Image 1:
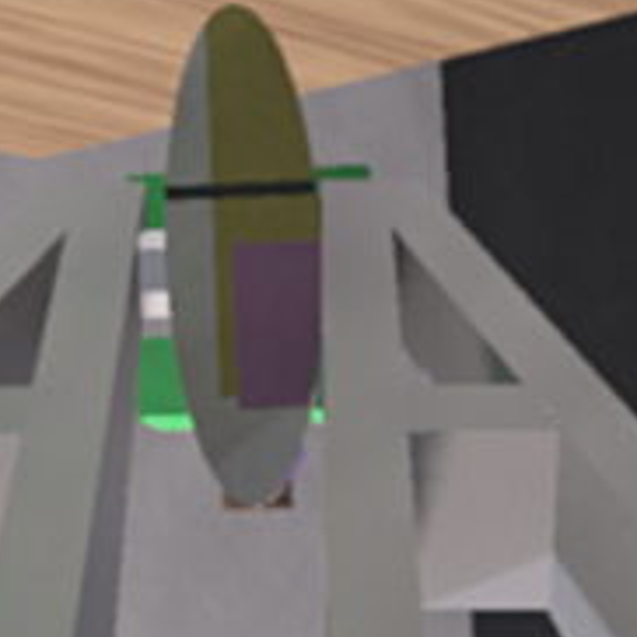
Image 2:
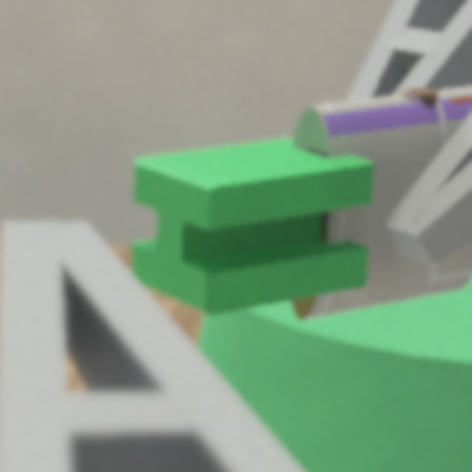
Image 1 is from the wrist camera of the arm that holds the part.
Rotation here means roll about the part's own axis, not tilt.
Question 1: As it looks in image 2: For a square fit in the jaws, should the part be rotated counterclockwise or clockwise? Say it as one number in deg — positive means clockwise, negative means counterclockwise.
-2
